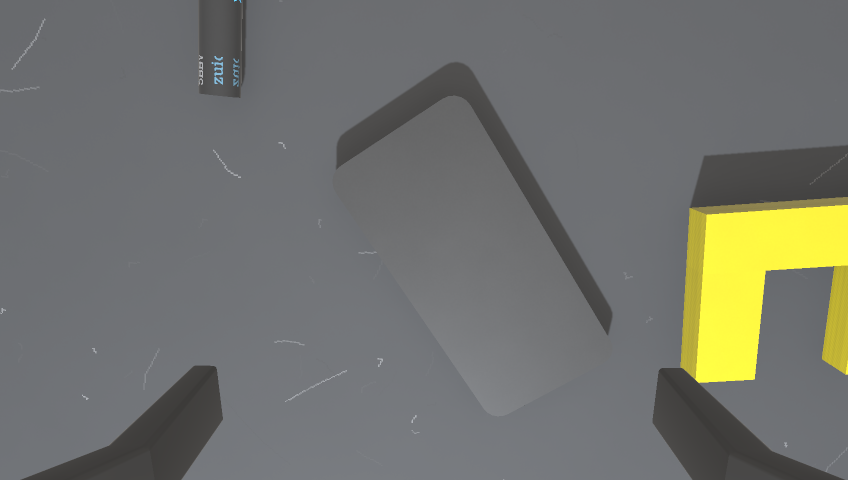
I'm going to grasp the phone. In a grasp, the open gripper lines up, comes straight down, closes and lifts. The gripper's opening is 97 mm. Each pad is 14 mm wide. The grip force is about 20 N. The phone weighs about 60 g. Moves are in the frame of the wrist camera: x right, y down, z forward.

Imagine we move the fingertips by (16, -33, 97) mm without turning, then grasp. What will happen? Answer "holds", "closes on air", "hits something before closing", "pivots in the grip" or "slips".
closes on air

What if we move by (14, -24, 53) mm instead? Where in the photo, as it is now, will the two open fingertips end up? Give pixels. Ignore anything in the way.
(327, 271) and (622, 271)

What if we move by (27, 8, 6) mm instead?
(344, 418) and (758, 421)
